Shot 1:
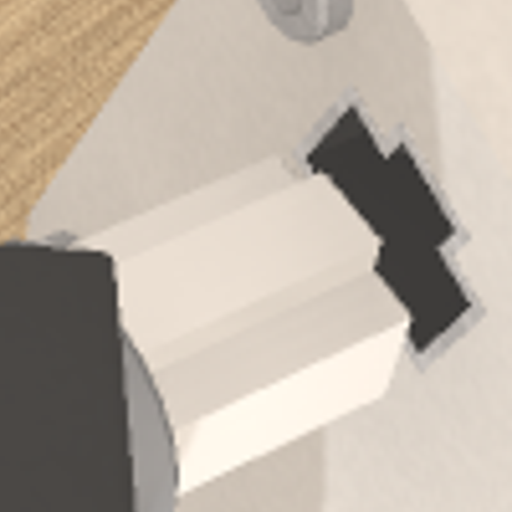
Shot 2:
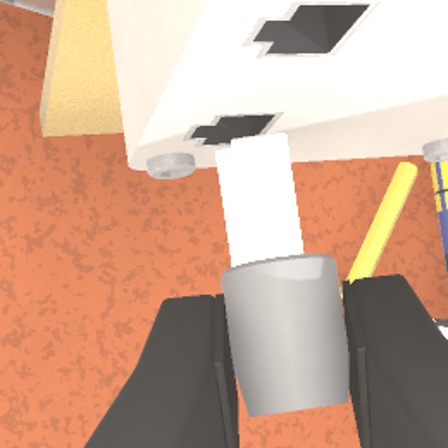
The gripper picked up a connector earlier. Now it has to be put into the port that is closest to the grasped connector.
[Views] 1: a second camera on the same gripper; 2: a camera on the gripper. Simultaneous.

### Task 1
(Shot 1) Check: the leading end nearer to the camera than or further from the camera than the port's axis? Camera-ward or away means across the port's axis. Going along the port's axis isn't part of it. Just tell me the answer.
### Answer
further
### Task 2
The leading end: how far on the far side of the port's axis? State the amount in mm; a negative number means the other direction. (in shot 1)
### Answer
2
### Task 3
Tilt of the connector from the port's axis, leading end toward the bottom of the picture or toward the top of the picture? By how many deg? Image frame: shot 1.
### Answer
up, 1°
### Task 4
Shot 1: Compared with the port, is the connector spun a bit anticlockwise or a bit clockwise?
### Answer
anticlockwise
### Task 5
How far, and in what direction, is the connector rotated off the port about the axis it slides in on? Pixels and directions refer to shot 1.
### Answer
17 degrees counterclockwise
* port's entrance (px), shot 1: x=386, y=230
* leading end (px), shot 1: x=334, y=272
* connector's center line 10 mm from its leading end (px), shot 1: x=172, y=347
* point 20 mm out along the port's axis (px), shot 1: x=54, y=378
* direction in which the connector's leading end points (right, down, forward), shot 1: [0.84, -0.38, 0.40]
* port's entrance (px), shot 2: x=237, y=130
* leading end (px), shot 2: x=260, y=147
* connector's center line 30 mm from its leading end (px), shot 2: x=295, y=385
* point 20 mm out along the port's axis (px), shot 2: x=258, y=289
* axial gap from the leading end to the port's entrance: 2 mm
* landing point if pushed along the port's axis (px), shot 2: x=257, y=128
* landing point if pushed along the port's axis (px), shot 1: x=371, y=255
